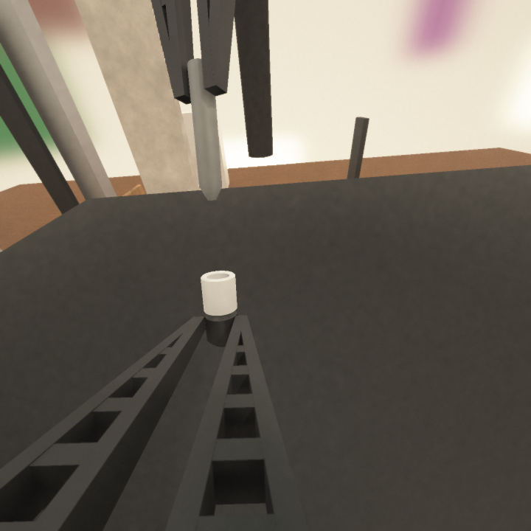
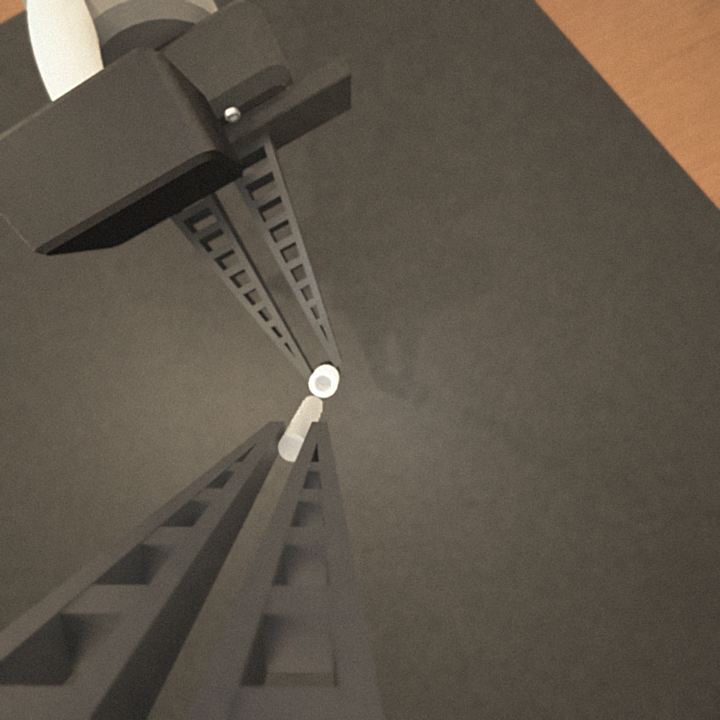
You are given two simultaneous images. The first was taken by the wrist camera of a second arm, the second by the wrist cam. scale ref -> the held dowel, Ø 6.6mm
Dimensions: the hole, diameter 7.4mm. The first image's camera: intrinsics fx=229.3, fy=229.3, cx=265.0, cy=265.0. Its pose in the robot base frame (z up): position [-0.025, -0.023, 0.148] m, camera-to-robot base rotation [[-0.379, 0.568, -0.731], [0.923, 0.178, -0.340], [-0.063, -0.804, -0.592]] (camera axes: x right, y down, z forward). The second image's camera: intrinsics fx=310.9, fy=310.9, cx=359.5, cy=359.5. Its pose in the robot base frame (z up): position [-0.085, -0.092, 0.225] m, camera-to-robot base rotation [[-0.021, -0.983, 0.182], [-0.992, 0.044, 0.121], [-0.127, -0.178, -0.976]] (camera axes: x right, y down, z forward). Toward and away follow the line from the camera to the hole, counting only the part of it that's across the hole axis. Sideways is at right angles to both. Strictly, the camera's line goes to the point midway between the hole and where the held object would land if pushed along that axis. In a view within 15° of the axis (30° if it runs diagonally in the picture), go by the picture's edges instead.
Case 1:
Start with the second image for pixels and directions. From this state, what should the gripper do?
It's lined up and straight, so guide it straight in.
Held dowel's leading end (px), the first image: (211, 200)
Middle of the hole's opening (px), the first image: (218, 275)
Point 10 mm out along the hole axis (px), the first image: (215, 244)
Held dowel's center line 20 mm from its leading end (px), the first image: (205, 124)
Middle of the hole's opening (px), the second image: (322, 384)
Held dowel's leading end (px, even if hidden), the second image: (314, 402)
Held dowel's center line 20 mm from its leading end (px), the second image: (303, 425)
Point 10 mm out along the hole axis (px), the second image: (319, 391)
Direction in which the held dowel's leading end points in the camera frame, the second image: [0.00, -0.17, 0.98]
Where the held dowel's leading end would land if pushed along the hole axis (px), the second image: (322, 384)
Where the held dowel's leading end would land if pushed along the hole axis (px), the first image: (218, 275)
